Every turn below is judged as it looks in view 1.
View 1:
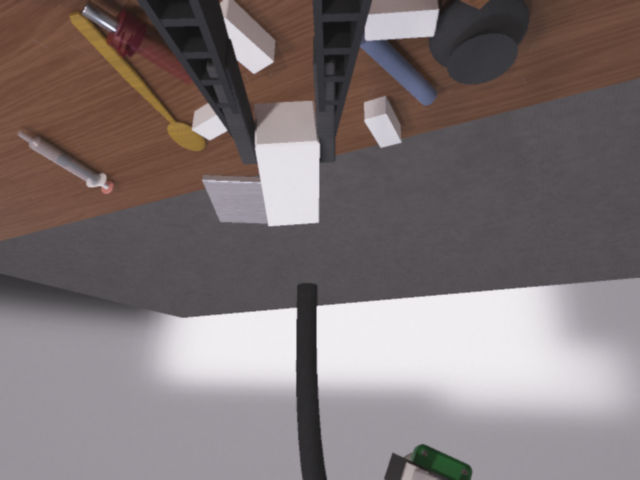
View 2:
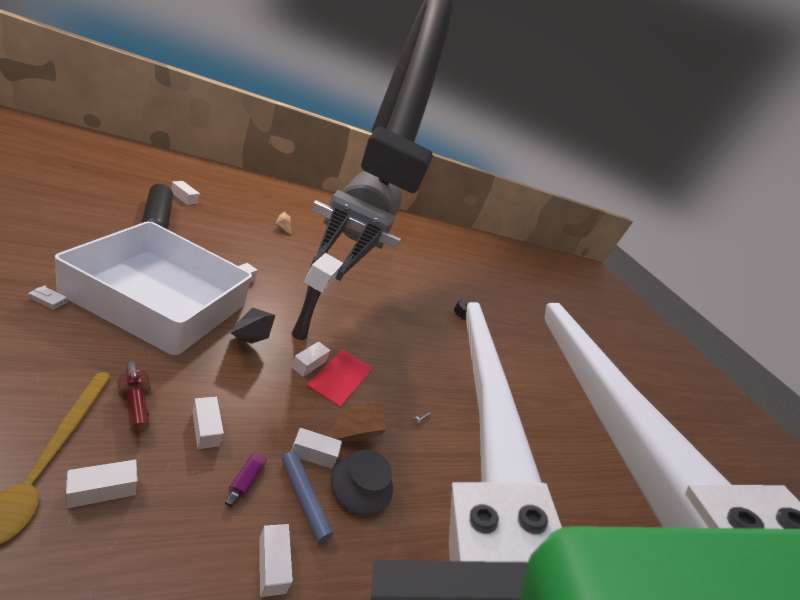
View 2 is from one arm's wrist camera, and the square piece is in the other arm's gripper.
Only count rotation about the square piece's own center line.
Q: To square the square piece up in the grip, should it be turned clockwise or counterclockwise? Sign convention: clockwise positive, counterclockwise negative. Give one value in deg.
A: 5

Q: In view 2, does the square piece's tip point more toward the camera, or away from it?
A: toward
